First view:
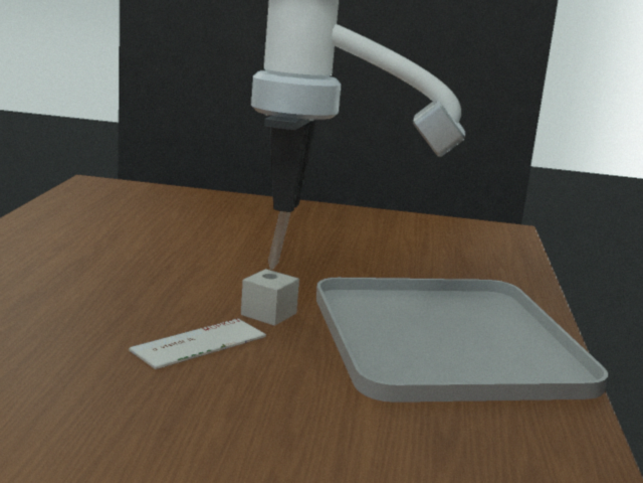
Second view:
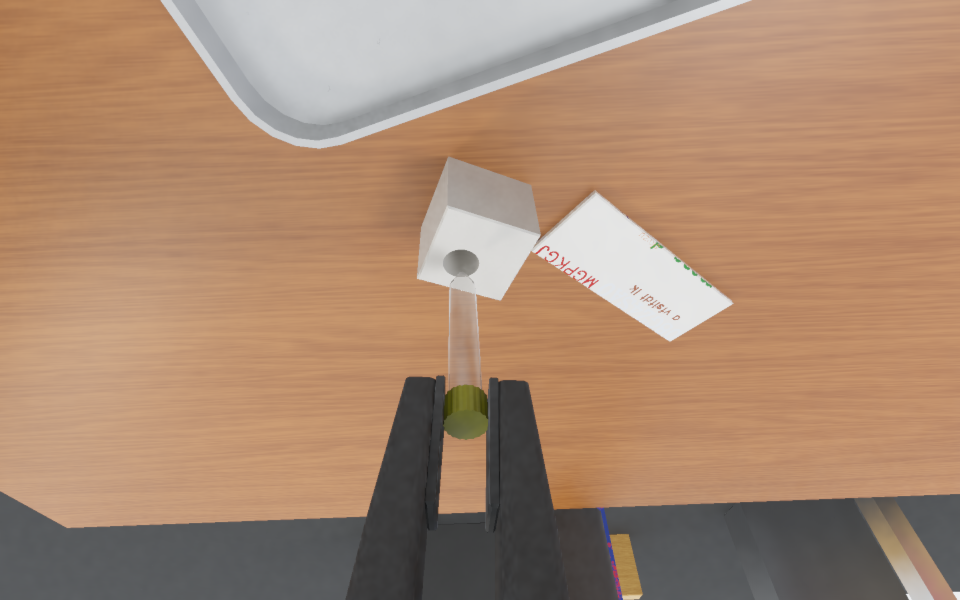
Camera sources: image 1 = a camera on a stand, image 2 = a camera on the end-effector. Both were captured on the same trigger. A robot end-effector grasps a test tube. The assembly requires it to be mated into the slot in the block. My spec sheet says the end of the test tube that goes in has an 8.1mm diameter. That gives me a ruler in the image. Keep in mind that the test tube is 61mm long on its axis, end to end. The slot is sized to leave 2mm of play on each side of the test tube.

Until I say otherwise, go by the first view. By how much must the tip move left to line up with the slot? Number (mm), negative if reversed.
1
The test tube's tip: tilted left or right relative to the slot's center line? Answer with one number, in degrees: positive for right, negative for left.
-9
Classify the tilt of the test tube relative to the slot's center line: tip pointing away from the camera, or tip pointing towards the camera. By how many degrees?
Away, 2°
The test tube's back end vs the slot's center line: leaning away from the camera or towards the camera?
Towards
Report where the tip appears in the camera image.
(271, 269)
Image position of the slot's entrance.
(270, 276)
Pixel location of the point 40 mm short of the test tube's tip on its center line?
(282, 221)
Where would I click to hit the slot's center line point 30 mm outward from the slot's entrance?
(272, 239)
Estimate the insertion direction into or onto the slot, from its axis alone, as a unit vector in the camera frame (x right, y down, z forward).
[-0.08, 0.95, 0.31]
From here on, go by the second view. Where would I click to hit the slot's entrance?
(461, 263)
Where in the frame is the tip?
(462, 274)
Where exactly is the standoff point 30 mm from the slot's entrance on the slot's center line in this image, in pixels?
(461, 332)
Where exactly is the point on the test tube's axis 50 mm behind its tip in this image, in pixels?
(465, 389)
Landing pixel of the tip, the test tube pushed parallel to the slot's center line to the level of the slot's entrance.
(461, 262)
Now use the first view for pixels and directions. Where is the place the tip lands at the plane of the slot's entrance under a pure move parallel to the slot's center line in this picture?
(270, 276)
